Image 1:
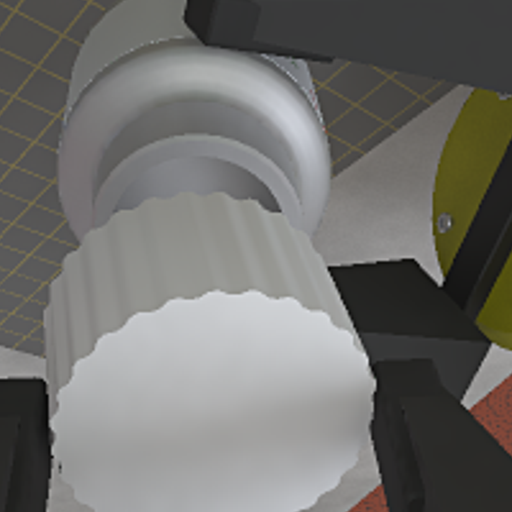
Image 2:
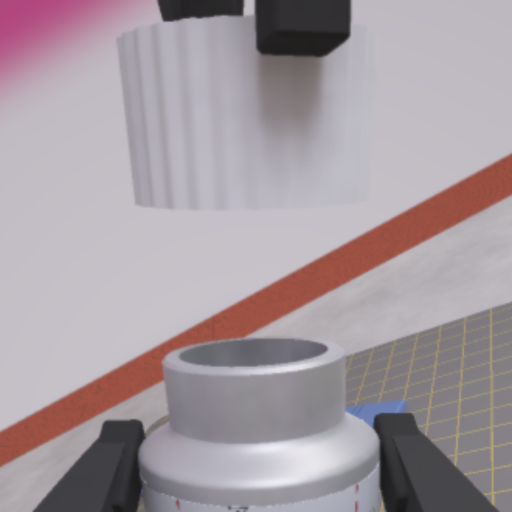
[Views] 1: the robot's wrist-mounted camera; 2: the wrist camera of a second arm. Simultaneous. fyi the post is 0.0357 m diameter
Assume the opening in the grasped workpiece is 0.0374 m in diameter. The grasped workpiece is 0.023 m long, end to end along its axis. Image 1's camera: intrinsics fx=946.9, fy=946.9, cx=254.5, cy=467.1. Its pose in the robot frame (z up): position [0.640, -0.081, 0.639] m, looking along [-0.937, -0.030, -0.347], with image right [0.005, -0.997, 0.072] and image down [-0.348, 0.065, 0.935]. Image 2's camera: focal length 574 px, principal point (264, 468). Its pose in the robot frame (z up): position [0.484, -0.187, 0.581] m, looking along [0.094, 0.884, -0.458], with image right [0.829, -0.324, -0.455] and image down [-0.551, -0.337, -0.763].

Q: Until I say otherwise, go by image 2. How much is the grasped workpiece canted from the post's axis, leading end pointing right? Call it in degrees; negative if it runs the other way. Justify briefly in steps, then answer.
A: Leading end at (252, 200)
20 mm back along its center line: (248, 67)
If it were straight, that would be at (245, 70)
The difference has a component of 3.6 px right
At about 5.99 px/mm, that's 3.6 / 5.99 = 0.6 mm
Its back end leans asin(0.6 / 20) = 2° that way, so its leading end points left
Answer: -2
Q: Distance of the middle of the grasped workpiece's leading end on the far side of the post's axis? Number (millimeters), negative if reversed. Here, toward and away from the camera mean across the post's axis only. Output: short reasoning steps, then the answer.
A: Image 2: leading end at (252, 200), post at (253, 351)
Image 1: leading end at (191, 325), post at (198, 239)
Let g be the gap along the axis, d the offset away from image 2's camera, and s the offset to the right in image 2
s ≈ 1.3 mm
In image 2 it looks 26.9 mm out along the axis: 0.98 g + 0.18 d = 26.9
In image 1 it looks -1.5 mm across the axis (right is positive): -0.96 d + 0.28 s = -1.5
Solving: g = 27.1 mm, d = 1.9 mm
Answer: 1.9
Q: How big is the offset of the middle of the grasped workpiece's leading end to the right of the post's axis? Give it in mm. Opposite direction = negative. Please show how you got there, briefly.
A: Leading end at (252, 200), post at (253, 351)
Gap along the axis ≈ 27.0 mm
Pushed straight on, it lands at (259, 348)
Its miss has a component of 6.7 px right
Scale that way ≈ 5.06 px/mm
Offset = 6.7 / 5.06 = 1.3 mm
Answer: 1.3
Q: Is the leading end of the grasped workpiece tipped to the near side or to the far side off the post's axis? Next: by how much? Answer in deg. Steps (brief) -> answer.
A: Leading end at (252, 200)
20 mm back along its center line: (248, 67)
If it were straight, that would be at (245, 70)
The difference has a component of 4.0 px to the near side
At about 1.65 px/mm, that's 4.0 / 1.65 = 2.4 mm
Its back end leans asin(2.4 / 20) = 7° that way, so its leading end points to the far side
Answer: 7° to the far side
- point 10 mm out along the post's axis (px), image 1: (199, 271)
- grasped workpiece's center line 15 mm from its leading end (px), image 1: (207, 390)
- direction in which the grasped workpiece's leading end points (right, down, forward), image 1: [-0.19, -0.68, 0.71]
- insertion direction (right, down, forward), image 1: [-0.07, -0.69, 0.72]
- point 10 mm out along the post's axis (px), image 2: (250, 298)
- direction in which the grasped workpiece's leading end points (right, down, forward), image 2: [0.02, 0.88, 0.48]
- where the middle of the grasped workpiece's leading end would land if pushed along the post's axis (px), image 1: (188, 229)
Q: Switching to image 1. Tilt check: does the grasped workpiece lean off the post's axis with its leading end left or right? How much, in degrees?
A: 7° left
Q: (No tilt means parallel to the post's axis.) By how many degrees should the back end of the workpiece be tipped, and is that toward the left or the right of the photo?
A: 7°, toward the left.
